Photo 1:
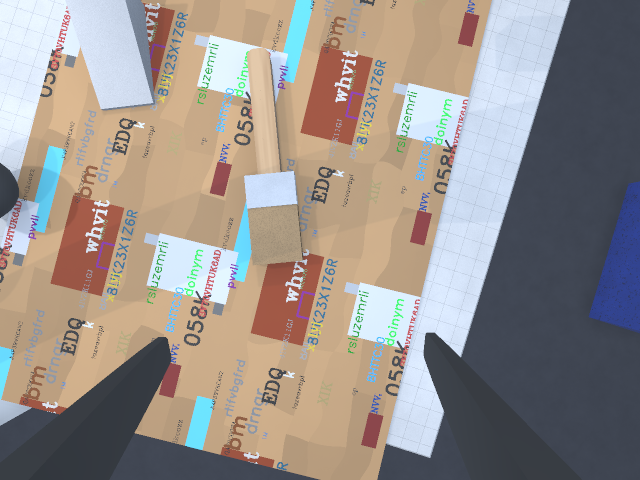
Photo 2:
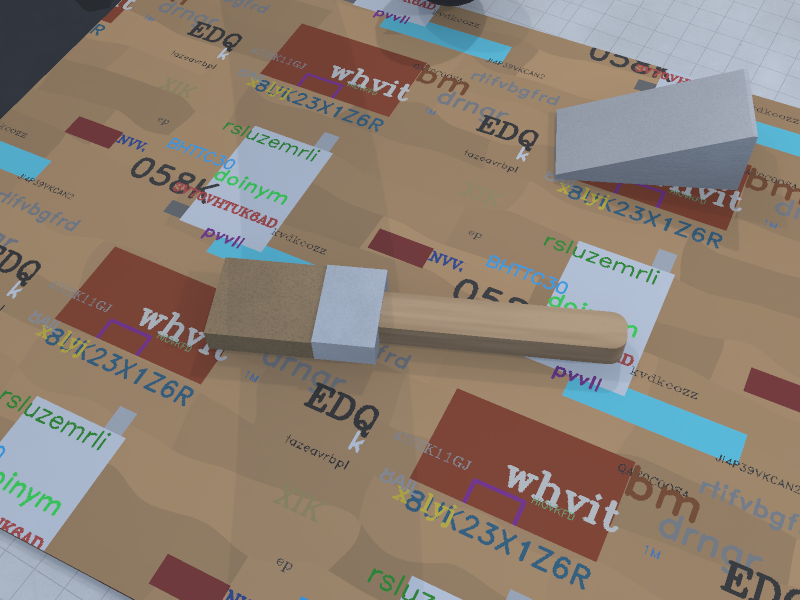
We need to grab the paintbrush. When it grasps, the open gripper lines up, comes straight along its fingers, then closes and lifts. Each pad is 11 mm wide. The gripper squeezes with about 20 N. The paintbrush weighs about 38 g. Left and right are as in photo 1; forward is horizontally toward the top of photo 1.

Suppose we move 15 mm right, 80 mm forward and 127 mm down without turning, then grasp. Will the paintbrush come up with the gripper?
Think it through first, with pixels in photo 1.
Open fingertips: (265, 195) and (389, 193)
Their height above the table: 9 mm
Way in: a finger hits the paintbrush at (261, 202).
Answer: No.

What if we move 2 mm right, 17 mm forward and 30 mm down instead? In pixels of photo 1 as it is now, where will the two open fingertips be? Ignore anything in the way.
(204, 293) and (407, 289)

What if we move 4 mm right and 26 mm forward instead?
(179, 279) and (433, 275)
